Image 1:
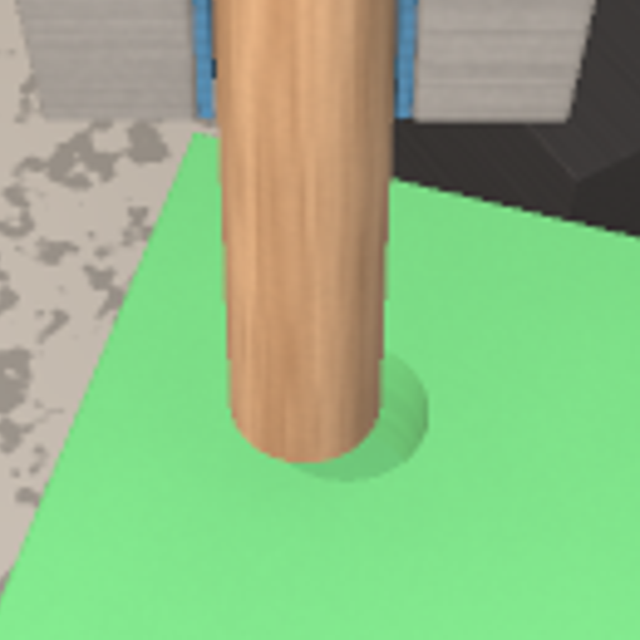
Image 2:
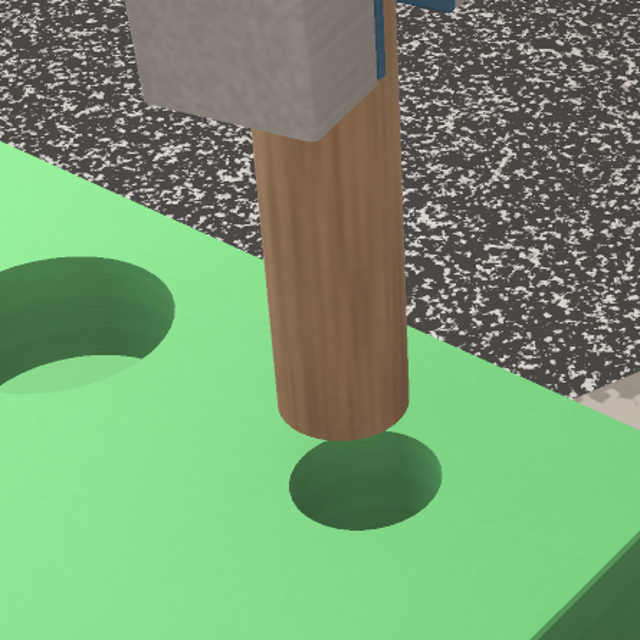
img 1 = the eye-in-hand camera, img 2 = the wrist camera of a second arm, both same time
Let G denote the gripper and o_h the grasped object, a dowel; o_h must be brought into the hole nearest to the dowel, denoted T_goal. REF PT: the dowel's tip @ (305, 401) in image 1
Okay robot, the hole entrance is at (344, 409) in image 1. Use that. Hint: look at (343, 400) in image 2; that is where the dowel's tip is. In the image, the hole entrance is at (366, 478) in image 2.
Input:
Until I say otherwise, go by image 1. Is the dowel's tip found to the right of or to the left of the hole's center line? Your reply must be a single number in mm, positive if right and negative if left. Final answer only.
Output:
-2.9

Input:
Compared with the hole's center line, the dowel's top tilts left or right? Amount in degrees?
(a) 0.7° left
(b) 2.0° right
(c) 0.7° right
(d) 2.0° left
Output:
d

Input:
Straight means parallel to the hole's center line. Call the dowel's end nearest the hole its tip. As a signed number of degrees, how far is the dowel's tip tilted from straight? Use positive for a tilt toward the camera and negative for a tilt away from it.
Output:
+1.9°

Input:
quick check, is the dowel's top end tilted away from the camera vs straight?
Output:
yes

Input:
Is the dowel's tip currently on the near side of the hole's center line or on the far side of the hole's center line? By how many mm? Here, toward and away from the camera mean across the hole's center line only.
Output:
3.2 mm to the near side
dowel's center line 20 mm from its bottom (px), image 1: (305, 221)
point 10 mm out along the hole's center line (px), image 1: (350, 331)
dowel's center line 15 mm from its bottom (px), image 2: (334, 252)
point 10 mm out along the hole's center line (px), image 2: (355, 387)
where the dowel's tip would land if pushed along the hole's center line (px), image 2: (350, 448)
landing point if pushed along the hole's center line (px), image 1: (302, 442)

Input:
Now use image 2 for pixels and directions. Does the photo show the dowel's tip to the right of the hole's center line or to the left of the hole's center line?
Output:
left
